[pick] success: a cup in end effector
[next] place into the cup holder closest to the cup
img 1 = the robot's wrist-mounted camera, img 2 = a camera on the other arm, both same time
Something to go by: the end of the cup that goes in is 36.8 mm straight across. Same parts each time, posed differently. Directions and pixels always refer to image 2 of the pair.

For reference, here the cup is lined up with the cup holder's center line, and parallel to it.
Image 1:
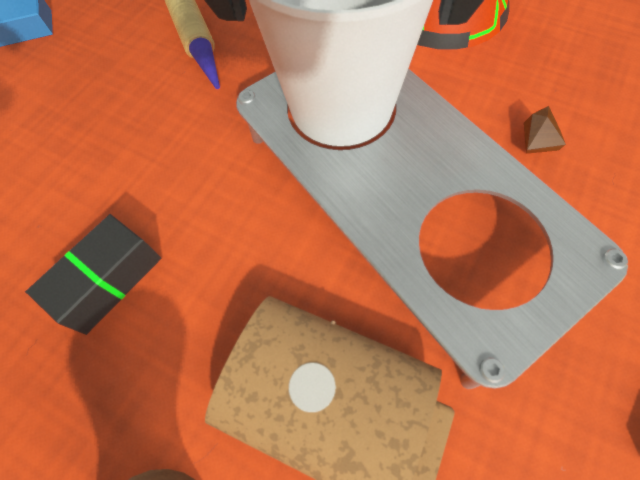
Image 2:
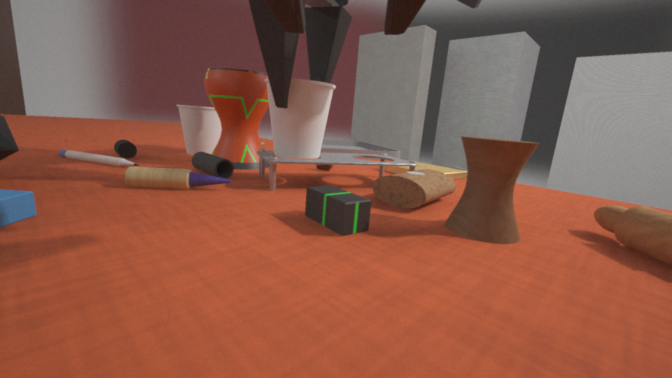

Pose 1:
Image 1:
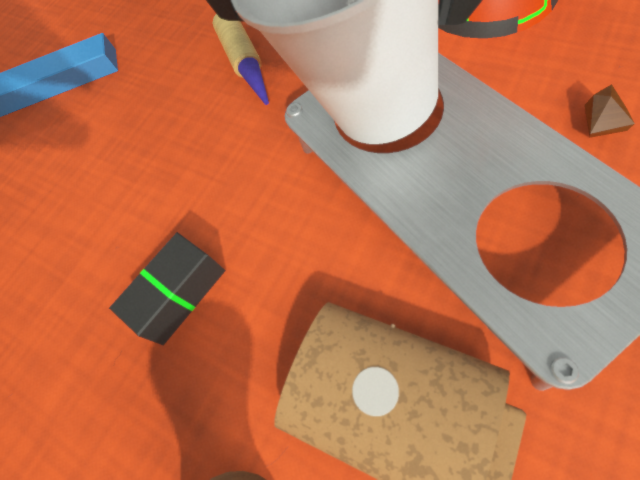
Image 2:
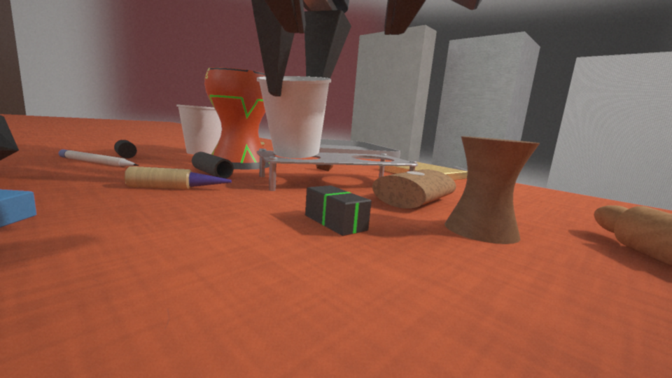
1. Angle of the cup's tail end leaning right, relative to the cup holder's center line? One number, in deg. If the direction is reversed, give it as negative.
-4
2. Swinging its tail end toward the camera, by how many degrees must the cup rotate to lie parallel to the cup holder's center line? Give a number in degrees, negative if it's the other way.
-10
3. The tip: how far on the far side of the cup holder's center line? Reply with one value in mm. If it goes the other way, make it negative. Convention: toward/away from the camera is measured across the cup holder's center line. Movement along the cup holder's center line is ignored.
-0.3
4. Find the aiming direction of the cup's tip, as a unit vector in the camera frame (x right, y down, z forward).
[-0.02, 0.92, 0.39]

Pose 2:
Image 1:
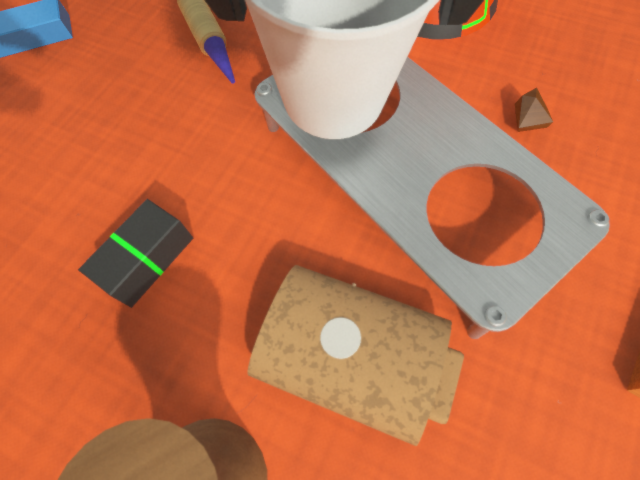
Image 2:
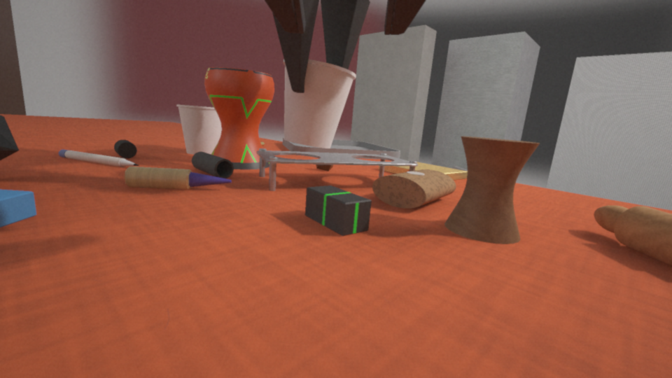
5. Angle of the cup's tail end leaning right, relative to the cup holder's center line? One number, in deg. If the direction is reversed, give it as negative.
6
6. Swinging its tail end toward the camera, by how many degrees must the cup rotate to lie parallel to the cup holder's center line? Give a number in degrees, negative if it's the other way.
1
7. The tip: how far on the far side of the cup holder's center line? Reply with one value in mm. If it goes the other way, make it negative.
-10.8
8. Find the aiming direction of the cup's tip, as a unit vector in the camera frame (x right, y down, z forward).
[-0.19, 0.96, 0.19]

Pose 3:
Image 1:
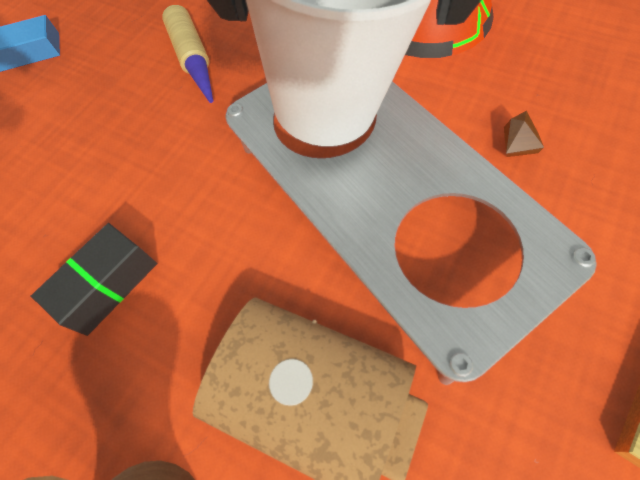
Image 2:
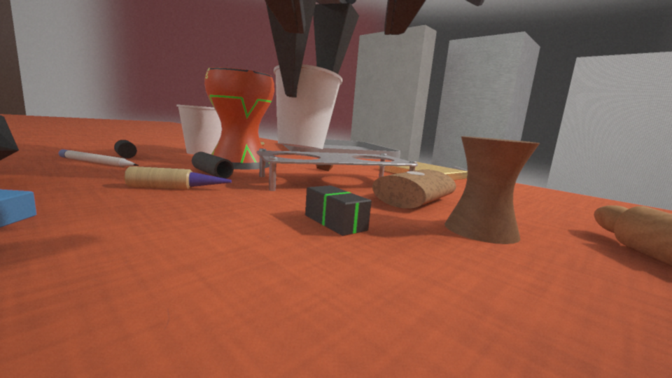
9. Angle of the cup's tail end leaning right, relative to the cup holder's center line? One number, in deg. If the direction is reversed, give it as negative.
4
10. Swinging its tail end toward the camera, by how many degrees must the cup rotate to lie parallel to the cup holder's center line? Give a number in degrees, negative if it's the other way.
8
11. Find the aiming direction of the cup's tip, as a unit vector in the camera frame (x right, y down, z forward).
[-0.12, 0.99, 0.08]

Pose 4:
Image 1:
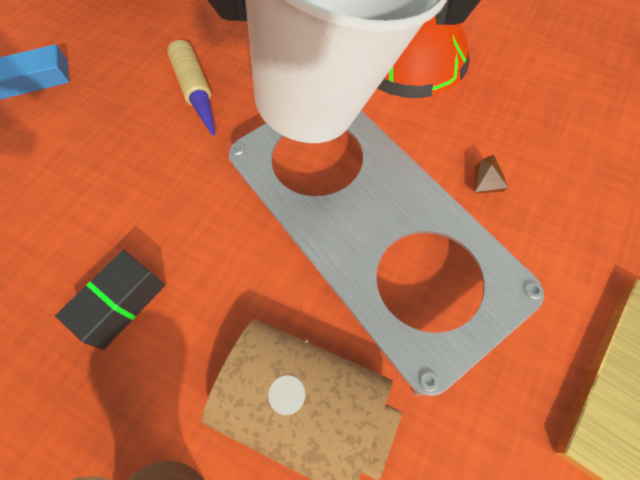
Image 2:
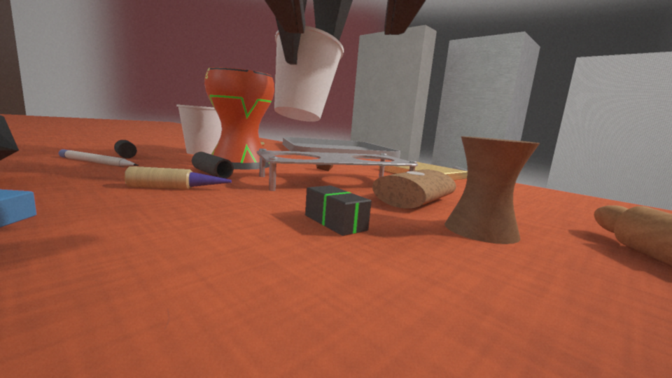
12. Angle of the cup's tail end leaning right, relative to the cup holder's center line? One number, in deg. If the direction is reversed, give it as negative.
7
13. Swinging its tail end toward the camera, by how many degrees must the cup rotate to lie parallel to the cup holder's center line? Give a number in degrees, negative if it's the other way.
14
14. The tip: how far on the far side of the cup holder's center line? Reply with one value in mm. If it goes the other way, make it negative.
-2.0
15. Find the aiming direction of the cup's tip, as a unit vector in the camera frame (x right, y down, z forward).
[-0.17, 0.98, -0.03]
